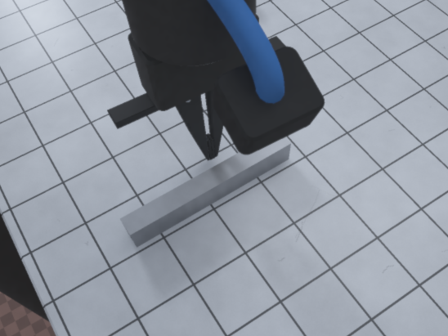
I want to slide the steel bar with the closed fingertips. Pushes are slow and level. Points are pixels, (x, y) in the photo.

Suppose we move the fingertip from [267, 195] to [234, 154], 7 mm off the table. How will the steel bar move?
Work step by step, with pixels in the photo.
In the photo, it goes mostly up.
The center of mass is at [210, 186].
The push's line passes right of the center of mass.
Pushing up, right of the center of mass, turns it counterclockwise.
Answer: It slides, and turns counterclockwise by about 20° (seen from above).
